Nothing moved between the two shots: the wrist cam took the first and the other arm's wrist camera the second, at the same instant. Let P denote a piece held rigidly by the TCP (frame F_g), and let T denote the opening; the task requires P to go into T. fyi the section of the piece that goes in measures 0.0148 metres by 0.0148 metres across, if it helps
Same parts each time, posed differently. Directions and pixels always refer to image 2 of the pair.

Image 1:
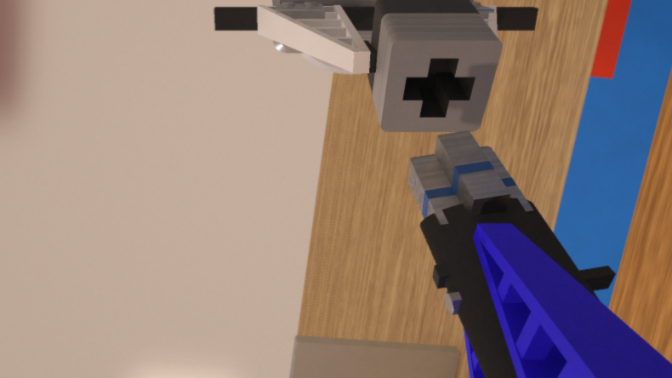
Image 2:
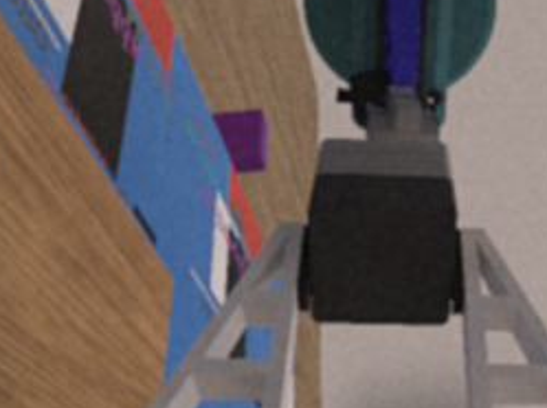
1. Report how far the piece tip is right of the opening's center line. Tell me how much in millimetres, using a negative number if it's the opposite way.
4

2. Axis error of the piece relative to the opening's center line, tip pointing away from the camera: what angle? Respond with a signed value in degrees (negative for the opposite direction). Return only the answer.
-2

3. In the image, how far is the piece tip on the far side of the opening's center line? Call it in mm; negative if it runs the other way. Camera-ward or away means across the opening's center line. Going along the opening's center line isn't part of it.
0
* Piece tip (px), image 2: (405, 143)

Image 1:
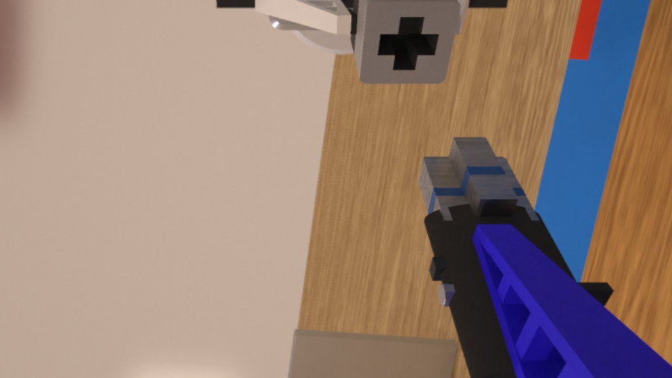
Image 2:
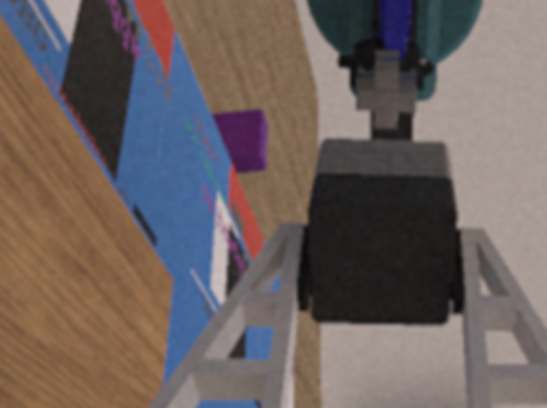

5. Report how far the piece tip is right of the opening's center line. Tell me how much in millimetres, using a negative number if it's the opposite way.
0

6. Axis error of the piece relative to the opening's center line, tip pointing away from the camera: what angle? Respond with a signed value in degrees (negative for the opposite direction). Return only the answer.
0

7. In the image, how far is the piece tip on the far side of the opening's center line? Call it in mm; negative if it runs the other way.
0
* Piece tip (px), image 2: (386, 101)
